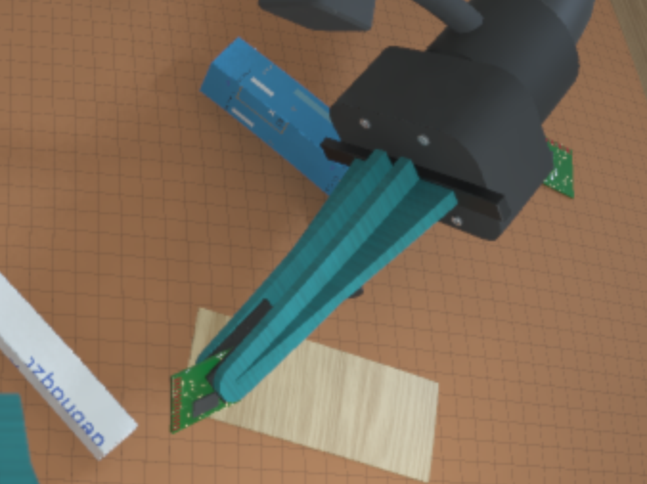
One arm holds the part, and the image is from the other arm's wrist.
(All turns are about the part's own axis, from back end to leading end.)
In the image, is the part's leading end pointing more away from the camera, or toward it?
Toward
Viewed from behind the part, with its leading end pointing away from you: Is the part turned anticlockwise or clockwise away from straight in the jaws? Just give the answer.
Anticlockwise
